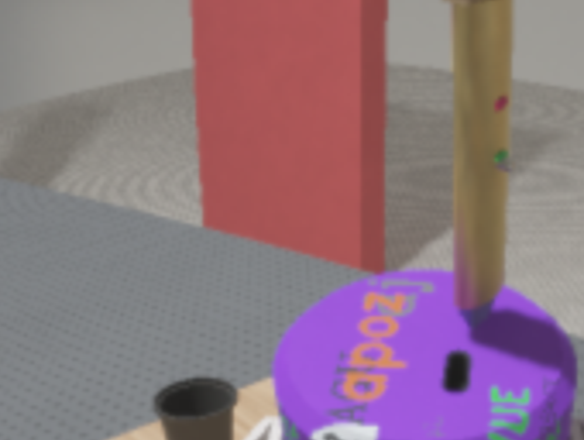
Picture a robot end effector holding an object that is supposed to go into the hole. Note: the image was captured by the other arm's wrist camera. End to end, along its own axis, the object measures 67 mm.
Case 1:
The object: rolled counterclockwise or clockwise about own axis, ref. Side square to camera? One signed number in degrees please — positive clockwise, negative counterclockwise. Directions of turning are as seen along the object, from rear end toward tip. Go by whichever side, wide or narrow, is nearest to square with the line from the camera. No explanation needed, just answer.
33
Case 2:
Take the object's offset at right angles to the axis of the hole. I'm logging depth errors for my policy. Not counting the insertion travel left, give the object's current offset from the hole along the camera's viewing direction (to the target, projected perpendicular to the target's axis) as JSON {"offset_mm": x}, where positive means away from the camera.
{"offset_mm": 11.5}
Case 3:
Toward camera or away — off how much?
11.5 mm away from the camera.
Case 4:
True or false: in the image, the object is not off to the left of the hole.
True
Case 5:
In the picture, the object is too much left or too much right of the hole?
Too much right
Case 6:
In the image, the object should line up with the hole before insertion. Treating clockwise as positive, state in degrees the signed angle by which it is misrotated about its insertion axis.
+30°
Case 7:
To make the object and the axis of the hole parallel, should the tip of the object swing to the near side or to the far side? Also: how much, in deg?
far side, 1°
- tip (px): (478, 320)
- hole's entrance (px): (457, 371)
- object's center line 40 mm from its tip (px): (483, 57)
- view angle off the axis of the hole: 50°
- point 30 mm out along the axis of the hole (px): (460, 173)
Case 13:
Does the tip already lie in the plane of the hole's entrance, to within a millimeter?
yes
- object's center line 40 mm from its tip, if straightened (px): (486, 59)
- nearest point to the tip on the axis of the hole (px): (457, 370)
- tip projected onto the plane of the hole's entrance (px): (478, 321)
